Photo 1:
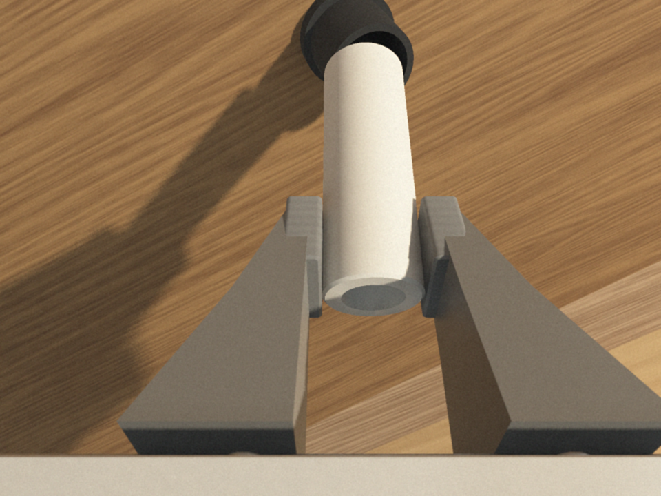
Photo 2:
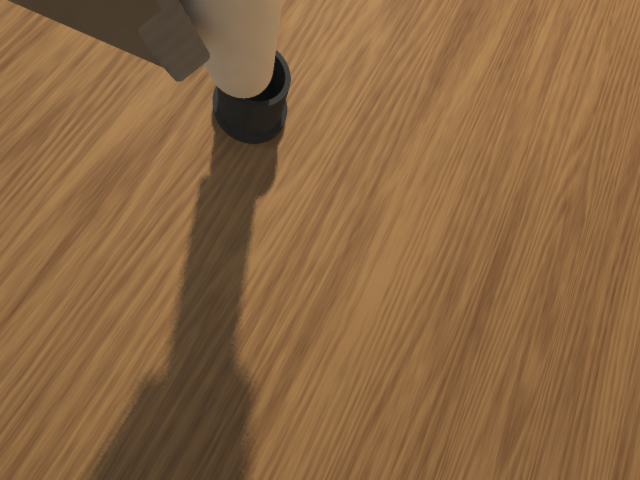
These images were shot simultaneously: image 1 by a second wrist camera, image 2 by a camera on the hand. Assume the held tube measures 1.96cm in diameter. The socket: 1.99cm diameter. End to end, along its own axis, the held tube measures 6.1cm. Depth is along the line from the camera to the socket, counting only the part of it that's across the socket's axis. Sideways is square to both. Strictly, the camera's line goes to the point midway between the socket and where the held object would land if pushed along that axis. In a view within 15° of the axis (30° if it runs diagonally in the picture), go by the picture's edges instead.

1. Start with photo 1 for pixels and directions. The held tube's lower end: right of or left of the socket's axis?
left
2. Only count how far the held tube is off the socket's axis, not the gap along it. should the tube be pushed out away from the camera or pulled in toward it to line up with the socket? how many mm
pushed out away from the camera, 4.0 mm
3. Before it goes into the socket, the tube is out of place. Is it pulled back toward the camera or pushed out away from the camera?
Pulled back
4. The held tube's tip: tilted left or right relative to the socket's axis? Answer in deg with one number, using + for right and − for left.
22
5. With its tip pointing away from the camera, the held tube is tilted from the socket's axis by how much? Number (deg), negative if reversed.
-1
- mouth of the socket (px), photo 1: (372,69)
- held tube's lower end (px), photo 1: (363,76)
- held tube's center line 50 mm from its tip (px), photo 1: (371,250)
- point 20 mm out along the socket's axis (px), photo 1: (402,108)
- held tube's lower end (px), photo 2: (240,62)
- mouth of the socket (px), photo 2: (254,72)
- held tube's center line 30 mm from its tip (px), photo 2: (230,13)
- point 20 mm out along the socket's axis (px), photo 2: (260,20)
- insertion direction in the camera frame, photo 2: [-0.28, 0.14, 0.95]
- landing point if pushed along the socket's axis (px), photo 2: (239,74)
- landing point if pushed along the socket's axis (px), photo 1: (355,66)
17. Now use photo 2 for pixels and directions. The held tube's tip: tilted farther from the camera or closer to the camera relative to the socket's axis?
farther
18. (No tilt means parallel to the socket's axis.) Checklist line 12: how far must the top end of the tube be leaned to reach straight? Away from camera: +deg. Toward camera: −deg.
22°
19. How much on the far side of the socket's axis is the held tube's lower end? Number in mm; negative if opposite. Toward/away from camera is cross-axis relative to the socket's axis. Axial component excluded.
-2.0
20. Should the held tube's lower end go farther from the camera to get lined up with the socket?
yes
